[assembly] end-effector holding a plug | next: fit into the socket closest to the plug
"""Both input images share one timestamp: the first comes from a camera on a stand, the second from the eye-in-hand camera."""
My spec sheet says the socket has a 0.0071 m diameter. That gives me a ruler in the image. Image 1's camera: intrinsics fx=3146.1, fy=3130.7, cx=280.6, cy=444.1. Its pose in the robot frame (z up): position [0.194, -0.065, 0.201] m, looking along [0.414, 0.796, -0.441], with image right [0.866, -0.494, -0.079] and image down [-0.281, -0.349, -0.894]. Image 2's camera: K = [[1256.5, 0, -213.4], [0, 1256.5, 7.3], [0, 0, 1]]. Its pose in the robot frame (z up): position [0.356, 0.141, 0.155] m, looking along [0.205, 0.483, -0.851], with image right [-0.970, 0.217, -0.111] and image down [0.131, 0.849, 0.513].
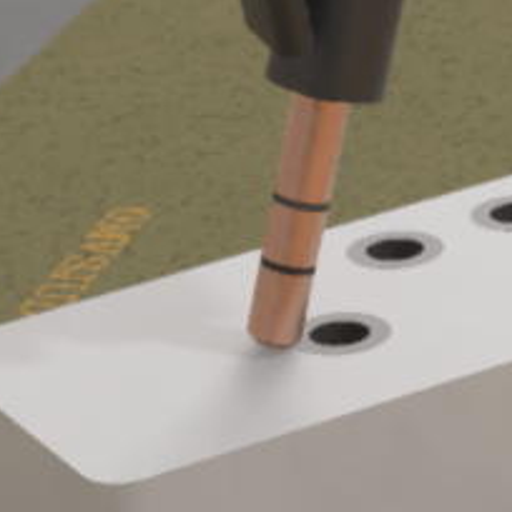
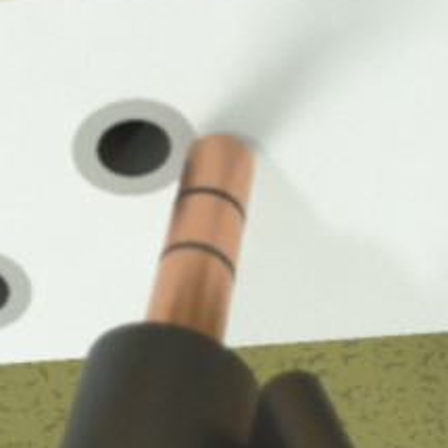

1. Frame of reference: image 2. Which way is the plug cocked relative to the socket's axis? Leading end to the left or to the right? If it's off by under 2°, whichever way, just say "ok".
right

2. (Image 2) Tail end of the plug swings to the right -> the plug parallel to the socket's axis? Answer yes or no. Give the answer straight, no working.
yes

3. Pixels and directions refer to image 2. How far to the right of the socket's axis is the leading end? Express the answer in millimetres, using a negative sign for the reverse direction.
7.7

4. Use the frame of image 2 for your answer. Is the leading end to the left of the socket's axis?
no
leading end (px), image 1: [272, 342]
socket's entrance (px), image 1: [339, 333]
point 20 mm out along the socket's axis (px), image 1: [326, 169]
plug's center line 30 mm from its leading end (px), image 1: [324, 86]
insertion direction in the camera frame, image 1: [0.08, 0.89, 0.44]
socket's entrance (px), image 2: [133, 148]
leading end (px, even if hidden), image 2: [221, 155]
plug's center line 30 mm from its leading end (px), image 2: [171, 386]
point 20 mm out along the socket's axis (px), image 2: [163, 294]
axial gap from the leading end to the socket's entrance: 0.8 mm
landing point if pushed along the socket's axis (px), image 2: [219, 150]
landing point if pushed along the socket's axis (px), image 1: [272, 348]

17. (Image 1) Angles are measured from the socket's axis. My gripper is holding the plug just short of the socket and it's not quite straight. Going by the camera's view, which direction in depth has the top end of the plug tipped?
Away from the camera

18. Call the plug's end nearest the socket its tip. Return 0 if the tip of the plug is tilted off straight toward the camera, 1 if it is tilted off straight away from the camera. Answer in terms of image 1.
0
